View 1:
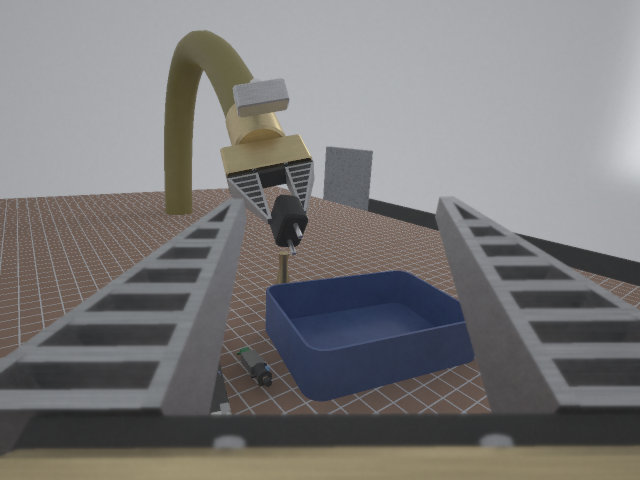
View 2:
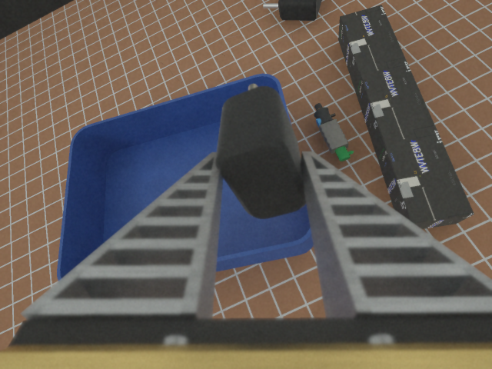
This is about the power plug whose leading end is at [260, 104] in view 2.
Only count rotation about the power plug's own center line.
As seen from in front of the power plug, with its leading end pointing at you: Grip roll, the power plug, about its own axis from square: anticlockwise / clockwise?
clockwise
